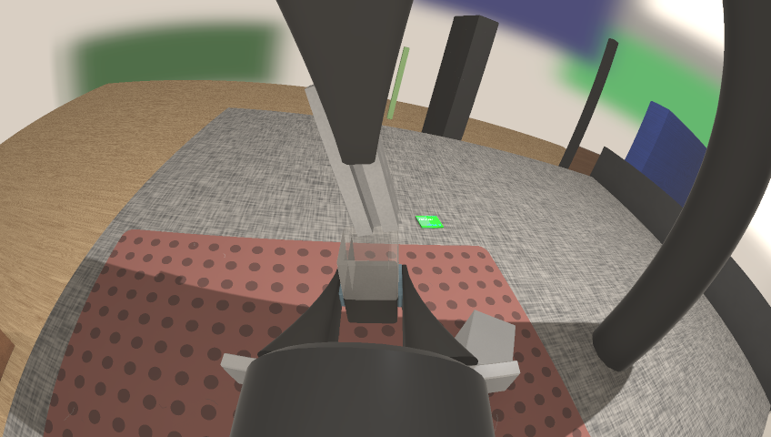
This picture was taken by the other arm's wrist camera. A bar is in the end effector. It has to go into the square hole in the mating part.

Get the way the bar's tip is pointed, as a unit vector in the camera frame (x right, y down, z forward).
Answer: [0.23, 0.79, 0.56]

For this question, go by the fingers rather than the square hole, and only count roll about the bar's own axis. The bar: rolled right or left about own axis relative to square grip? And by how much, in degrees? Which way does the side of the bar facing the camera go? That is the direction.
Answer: left, 2 degrees

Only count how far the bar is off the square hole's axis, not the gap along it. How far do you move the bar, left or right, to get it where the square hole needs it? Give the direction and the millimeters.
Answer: 4.4 mm left

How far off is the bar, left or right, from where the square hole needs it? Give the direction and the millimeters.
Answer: 4.4 mm right

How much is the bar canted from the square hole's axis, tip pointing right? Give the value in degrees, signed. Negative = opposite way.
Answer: +13

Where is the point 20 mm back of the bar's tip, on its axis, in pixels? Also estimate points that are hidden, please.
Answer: x=364, y=174

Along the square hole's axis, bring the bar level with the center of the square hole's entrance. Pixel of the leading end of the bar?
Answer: x=380, y=245

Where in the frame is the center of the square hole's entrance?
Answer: x=369, y=244

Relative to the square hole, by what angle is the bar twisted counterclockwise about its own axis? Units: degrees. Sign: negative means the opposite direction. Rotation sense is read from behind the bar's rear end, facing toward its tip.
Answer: -1

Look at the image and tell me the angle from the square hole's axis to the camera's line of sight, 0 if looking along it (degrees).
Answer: 48 degrees

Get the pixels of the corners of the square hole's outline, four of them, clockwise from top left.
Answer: x=351, y=232, x=389, y=232, x=388, y=258, x=347, y=258

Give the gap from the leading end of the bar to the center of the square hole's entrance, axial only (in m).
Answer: 0.0123 m

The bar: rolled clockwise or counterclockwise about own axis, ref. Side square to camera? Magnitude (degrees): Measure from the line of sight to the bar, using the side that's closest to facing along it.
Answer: clockwise, 13 degrees

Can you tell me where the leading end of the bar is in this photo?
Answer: x=379, y=220

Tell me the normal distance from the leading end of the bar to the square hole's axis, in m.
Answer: 0.0044 m
